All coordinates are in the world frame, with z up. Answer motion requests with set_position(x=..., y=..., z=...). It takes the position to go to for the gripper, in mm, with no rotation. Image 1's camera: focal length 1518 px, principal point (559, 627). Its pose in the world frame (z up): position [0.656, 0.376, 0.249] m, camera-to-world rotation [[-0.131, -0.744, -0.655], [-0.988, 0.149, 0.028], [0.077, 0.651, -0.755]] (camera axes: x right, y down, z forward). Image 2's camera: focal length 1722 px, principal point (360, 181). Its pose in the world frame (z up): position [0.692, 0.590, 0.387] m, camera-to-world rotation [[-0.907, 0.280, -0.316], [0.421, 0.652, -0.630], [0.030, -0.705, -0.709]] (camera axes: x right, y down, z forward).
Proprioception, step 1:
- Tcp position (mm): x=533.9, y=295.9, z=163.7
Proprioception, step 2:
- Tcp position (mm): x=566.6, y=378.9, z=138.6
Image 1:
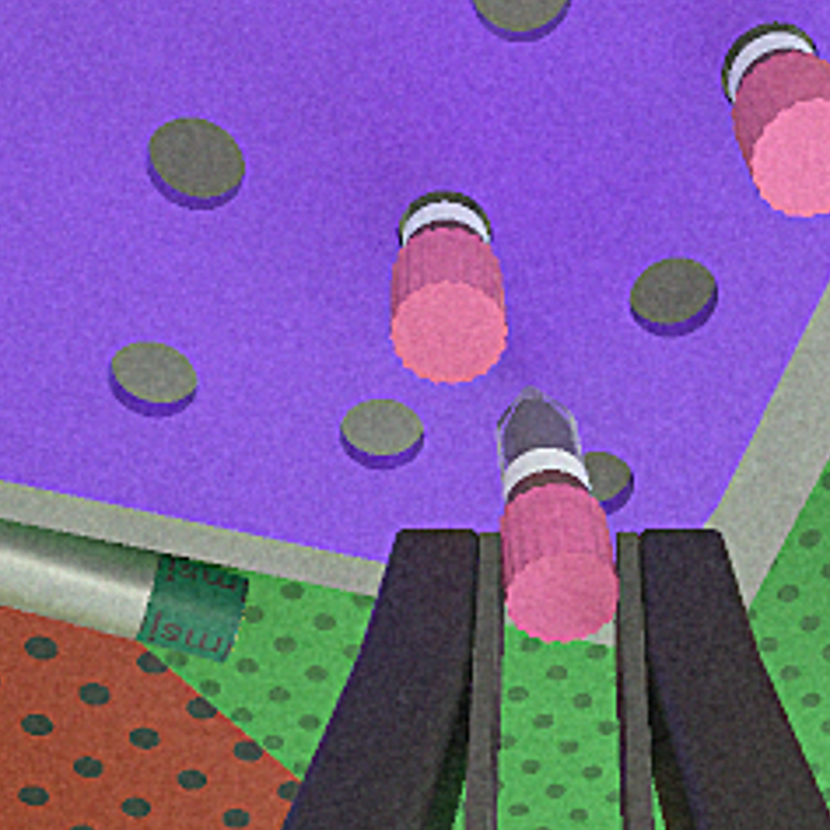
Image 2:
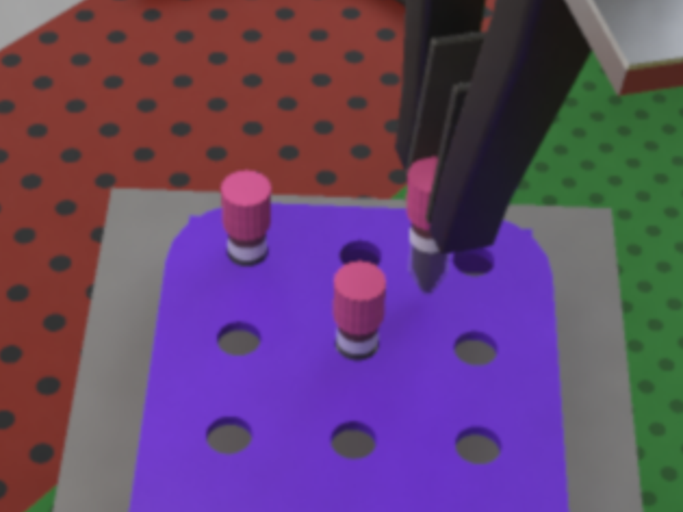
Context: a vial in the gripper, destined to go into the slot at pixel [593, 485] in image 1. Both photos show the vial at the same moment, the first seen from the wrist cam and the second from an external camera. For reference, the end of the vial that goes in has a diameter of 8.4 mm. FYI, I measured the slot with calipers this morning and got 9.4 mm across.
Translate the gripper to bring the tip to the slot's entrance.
set_position(x=552.4, y=373.5, z=137.2)
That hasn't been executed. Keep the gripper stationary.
set_position(x=566.6, y=378.9, z=138.6)
